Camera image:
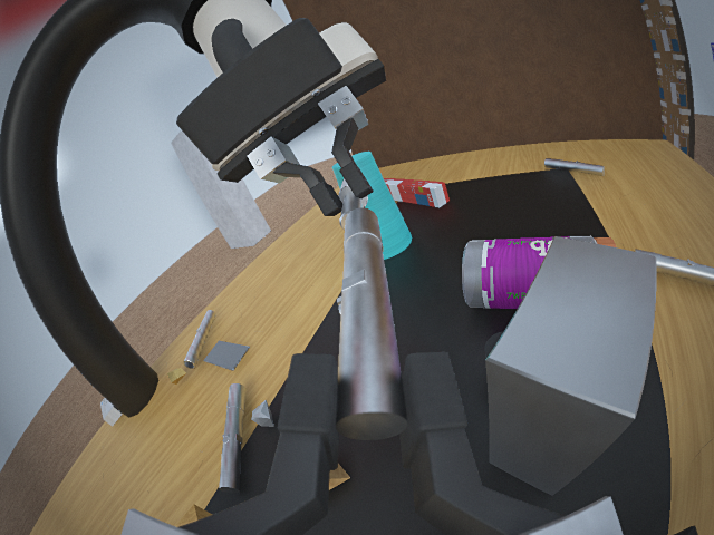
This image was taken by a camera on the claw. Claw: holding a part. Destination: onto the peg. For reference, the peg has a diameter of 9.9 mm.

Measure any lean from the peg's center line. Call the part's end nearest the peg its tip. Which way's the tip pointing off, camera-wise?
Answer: Toward the camera.

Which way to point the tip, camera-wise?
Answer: Away from the camera.

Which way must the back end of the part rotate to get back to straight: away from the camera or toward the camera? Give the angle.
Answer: Toward the camera, 7°

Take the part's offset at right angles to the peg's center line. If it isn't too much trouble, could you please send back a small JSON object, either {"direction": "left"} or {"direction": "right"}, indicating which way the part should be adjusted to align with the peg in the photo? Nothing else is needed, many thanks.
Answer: {"direction": "left"}
